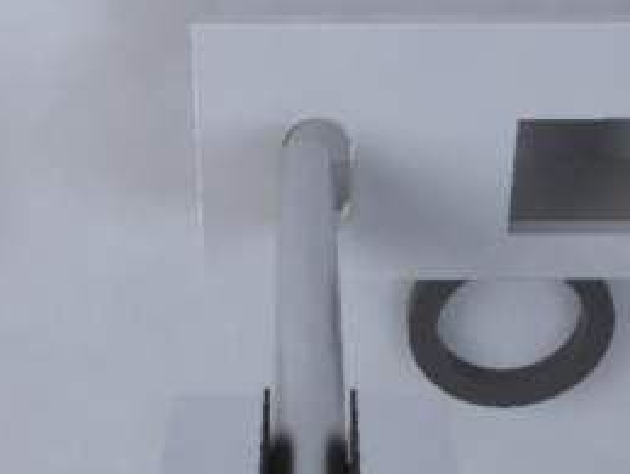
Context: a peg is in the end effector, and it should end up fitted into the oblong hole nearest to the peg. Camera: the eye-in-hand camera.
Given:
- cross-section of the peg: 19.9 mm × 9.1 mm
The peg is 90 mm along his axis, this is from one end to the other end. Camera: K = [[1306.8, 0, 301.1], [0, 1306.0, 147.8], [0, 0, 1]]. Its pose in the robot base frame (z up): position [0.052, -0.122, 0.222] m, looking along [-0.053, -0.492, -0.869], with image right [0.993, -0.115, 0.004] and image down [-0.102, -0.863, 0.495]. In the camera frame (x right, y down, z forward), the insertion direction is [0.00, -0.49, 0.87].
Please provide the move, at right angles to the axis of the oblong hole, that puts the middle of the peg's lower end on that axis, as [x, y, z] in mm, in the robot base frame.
[2.3, -1.7, 0.0]
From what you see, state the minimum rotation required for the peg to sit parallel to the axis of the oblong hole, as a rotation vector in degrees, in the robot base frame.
[0, 0, 0]
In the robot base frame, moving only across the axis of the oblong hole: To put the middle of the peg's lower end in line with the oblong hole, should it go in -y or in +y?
-y
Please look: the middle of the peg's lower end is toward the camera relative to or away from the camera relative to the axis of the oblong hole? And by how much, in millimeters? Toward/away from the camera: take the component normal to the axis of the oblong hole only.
Toward, 1.5 mm
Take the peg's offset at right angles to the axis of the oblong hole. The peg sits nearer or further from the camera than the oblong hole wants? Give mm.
Nearer, 1.5 mm.
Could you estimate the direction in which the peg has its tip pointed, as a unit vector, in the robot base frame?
[0.00, 0.00, -1.00]
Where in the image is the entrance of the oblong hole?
(319, 178)
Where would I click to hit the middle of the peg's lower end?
(305, 190)
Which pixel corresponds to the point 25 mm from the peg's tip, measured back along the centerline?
(306, 279)
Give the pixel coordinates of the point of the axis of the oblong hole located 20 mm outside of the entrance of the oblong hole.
(321, 245)
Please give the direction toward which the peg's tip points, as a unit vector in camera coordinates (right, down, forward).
[0.00, -0.49, 0.87]
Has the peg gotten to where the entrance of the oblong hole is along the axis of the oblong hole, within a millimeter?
No
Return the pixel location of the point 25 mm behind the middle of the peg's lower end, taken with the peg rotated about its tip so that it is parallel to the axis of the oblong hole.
(306, 279)
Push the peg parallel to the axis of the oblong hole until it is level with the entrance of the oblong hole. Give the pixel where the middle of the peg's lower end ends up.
(304, 171)
